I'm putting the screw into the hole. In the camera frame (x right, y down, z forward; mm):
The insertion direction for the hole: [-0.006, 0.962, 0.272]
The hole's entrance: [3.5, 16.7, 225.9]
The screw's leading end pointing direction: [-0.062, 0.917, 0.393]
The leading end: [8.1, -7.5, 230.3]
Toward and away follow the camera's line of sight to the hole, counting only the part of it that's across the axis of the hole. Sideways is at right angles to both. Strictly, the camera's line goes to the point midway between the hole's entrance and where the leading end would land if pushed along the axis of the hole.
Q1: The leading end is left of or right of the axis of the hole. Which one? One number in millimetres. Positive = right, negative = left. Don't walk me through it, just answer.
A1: 4.2
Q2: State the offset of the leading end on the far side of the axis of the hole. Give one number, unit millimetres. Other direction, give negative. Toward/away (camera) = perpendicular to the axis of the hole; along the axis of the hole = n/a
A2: 11.0
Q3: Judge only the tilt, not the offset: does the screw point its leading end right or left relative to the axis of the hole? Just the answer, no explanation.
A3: left
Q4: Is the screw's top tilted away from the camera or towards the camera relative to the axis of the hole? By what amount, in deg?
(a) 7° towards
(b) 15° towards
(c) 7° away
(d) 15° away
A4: a
